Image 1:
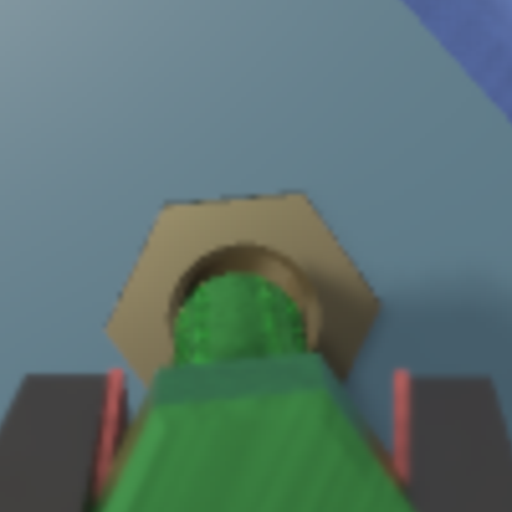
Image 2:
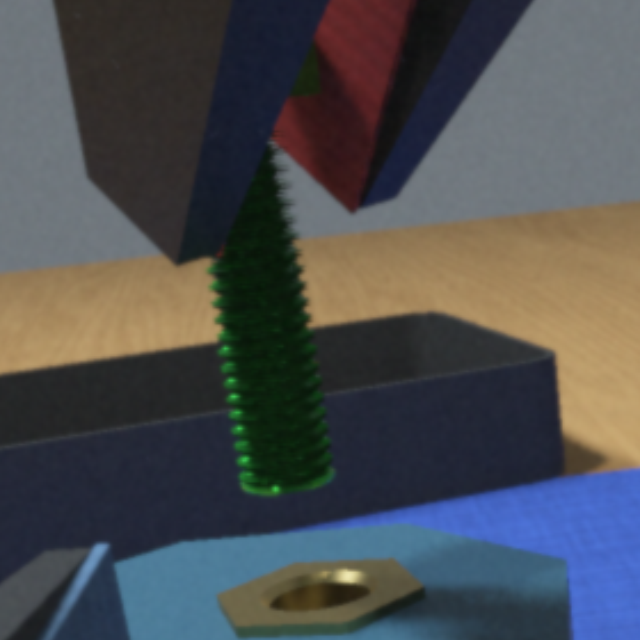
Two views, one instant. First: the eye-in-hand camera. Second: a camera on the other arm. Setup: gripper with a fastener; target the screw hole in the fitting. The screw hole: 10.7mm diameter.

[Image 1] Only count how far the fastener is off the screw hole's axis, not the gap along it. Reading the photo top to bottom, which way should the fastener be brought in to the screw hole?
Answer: Toward the bottom
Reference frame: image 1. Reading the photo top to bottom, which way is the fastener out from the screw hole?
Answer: Toward the top
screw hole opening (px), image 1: (244, 318)
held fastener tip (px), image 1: (239, 334)
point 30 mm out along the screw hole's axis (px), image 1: (251, 424)
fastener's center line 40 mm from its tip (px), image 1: (250, 510)
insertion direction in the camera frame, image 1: [-0.08, -0.12, 0.99]
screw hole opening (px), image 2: (319, 590)
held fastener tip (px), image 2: (289, 482)
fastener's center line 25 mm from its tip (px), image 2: (250, 233)
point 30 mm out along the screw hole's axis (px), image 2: (275, 303)
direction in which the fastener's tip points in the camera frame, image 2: [0.09, 0.93, 0.34]
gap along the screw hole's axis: 11.7 mm
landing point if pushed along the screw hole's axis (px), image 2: (305, 589)
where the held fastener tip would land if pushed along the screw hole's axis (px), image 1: (237, 299)
